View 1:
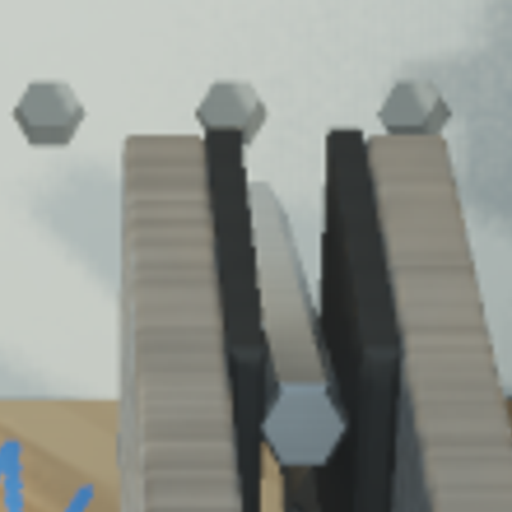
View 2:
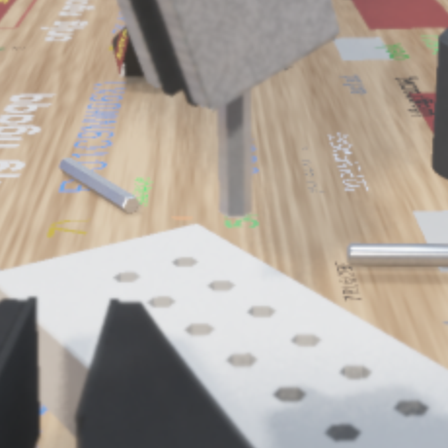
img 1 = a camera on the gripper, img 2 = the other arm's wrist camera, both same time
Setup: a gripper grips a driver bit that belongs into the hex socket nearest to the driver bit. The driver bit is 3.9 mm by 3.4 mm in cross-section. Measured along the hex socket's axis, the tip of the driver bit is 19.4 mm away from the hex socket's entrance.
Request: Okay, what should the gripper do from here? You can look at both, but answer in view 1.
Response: It's lined up and straight, so push it straight in.
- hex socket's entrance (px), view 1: (231, 114)
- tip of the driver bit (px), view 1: (248, 214)
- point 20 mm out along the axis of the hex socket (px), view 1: (259, 213)
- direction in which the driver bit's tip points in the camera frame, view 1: [0.00, -0.09, 1.00]
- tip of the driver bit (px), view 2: (235, 212)
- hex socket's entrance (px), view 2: (241, 359)
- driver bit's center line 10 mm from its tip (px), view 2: (234, 130)
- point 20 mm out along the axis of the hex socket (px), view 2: (239, 208)
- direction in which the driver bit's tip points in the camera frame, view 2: [0.03, 0.91, 0.41]
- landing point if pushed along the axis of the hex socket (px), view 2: (238, 358)
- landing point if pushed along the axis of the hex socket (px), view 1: (223, 117)
